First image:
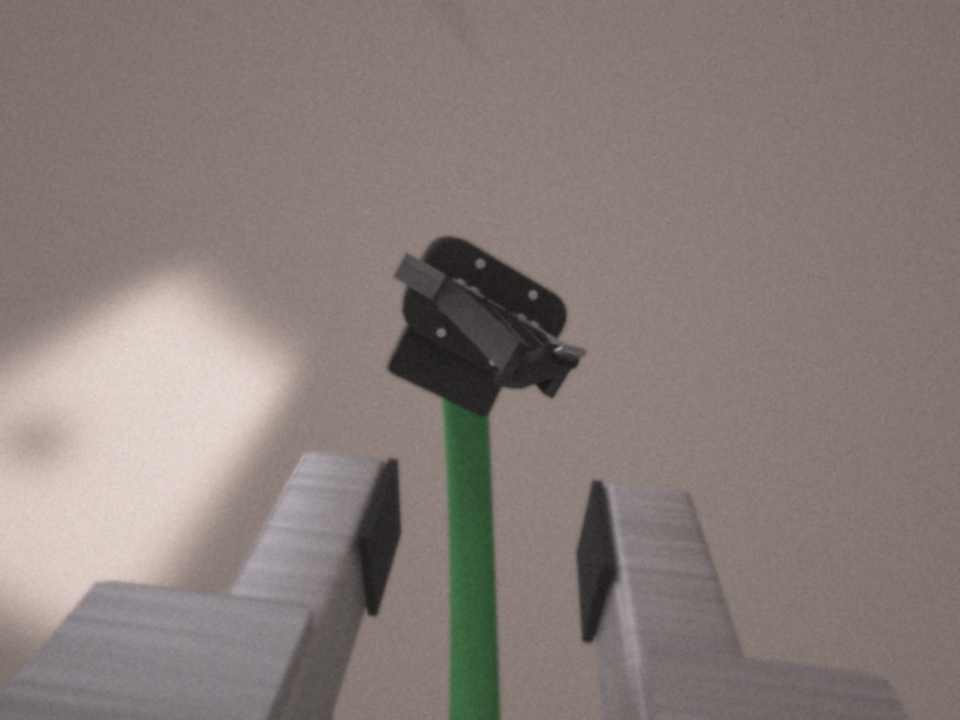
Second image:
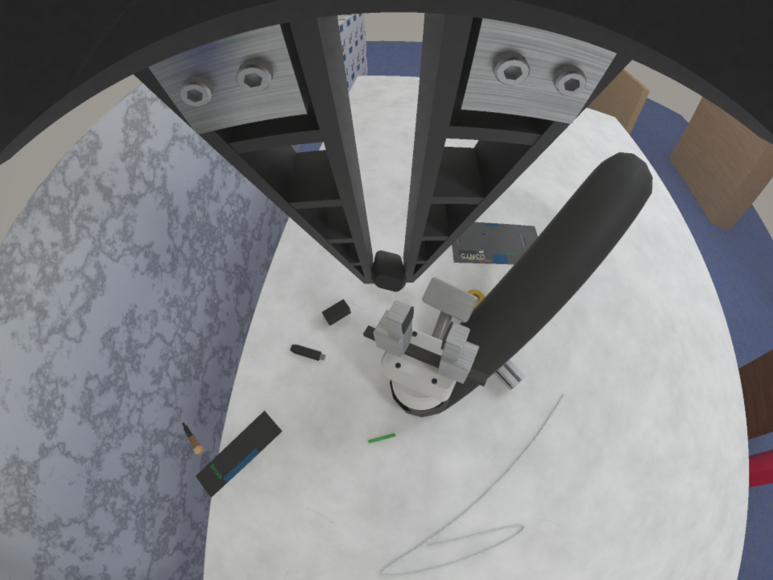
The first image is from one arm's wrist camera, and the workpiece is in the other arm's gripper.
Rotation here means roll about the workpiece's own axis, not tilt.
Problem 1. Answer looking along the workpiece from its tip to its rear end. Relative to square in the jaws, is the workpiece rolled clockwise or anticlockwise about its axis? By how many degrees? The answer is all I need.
16 degrees anticlockwise
